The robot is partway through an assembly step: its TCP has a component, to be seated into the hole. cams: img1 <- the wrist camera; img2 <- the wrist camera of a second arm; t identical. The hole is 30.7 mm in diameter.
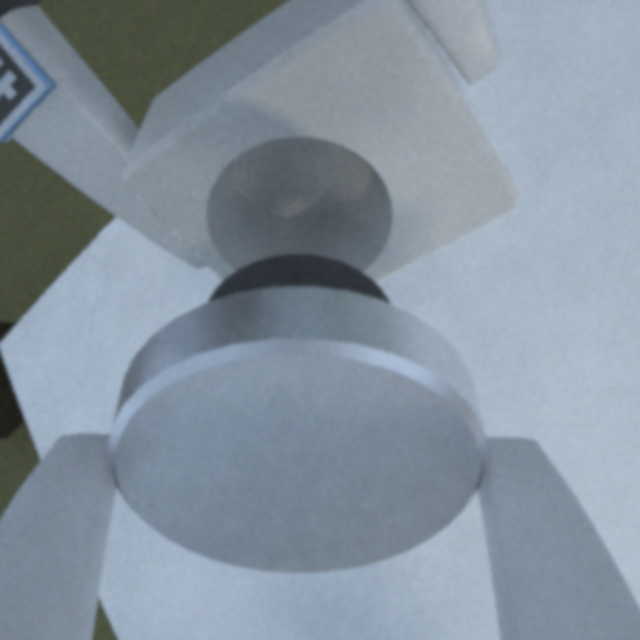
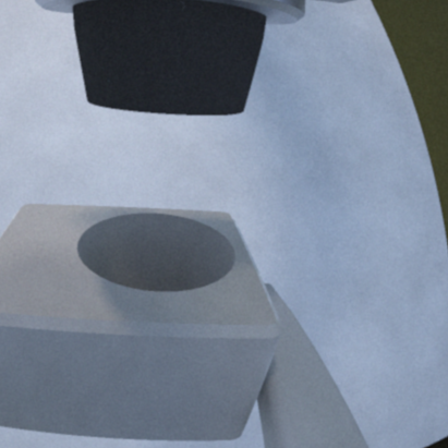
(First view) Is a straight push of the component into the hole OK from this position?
Yes. It's lined up and straight, so guide it straight in.
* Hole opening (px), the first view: [299, 219]
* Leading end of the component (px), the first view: [298, 332]
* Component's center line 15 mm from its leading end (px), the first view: [297, 416]
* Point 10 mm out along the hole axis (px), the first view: [299, 255]
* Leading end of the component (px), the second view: [165, 101]
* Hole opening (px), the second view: [156, 245]
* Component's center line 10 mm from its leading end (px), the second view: [168, 43]
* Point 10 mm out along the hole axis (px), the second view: [160, 197]
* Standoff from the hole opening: 27 mm
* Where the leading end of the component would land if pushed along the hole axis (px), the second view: [156, 245]
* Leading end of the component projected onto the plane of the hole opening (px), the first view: [299, 219]
